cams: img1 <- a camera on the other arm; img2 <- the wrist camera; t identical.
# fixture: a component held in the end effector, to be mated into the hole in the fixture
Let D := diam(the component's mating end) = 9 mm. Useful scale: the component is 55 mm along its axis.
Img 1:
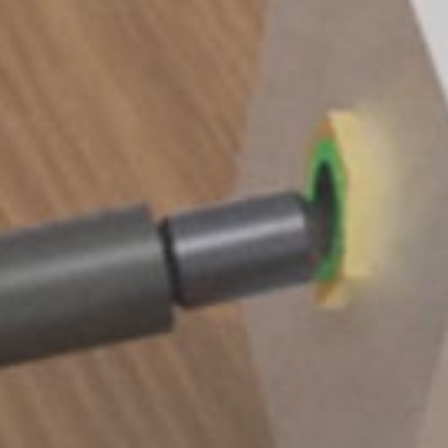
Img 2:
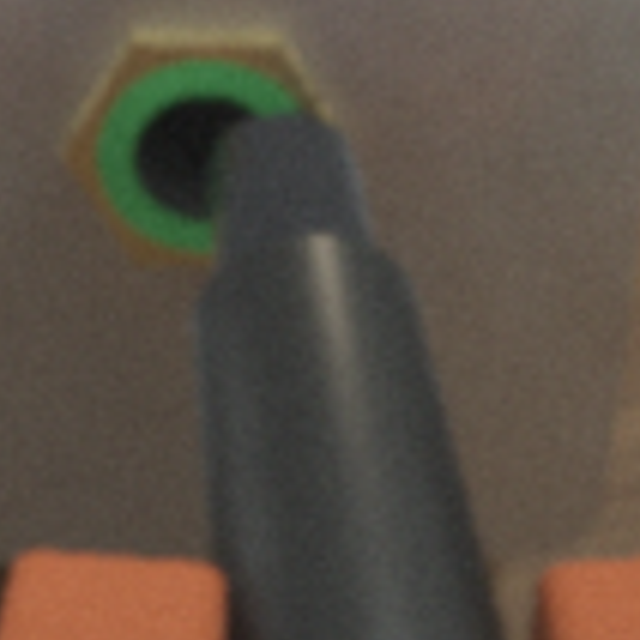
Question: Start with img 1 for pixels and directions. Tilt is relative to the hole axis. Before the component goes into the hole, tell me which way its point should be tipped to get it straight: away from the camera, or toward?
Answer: Away
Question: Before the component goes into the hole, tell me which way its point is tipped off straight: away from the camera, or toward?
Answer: Toward
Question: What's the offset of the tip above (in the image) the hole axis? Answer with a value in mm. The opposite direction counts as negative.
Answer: -2.0
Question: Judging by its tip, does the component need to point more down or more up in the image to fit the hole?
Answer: down
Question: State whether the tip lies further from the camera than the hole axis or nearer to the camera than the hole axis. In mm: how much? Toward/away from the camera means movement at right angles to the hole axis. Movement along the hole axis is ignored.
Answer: 4.0 mm nearer
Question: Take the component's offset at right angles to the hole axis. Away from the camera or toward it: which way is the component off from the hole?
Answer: toward
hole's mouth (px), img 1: (324, 210)
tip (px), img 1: (315, 232)
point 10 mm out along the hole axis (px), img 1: (215, 211)
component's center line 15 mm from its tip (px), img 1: (149, 268)
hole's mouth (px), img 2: (206, 159)
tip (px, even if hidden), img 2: (278, 156)
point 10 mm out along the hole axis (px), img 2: (207, 236)
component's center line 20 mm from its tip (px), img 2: (318, 399)
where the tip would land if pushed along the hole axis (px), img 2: (277, 143)
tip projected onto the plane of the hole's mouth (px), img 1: (336, 232)
